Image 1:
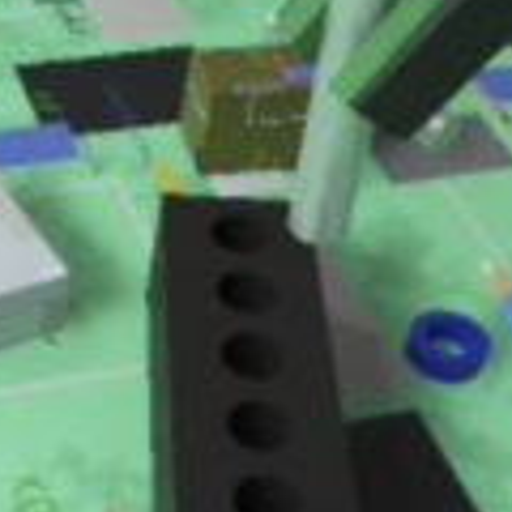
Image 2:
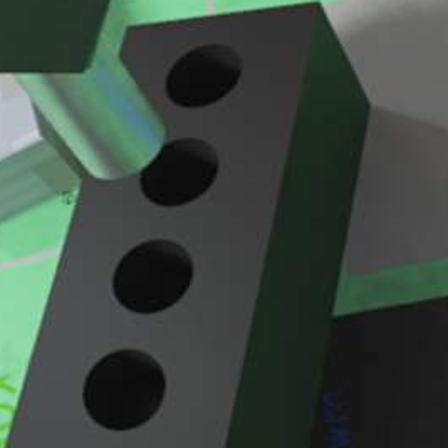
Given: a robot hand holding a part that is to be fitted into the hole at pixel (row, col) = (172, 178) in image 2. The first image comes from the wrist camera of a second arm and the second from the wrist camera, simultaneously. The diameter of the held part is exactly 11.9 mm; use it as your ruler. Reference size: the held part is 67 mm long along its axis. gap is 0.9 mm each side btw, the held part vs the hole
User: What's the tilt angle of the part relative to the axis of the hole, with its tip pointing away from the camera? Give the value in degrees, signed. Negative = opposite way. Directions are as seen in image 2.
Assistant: -4

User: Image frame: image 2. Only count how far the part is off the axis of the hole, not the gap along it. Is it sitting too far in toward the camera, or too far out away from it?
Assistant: Too far in toward the camera

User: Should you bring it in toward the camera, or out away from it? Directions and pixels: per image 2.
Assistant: Out away from it
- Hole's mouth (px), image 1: (246, 292)
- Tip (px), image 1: (318, 225)
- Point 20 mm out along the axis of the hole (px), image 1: (261, 222)
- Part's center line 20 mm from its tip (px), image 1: (336, 139)
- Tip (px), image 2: (123, 143)
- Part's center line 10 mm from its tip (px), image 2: (90, 100)
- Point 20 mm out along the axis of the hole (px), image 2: (128, 107)
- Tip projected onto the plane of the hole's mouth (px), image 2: (207, 248)
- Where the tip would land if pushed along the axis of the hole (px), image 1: (288, 340)

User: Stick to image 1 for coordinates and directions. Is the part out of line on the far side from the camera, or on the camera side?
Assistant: On the camera side, 12 mm.

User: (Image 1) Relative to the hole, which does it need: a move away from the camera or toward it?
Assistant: away
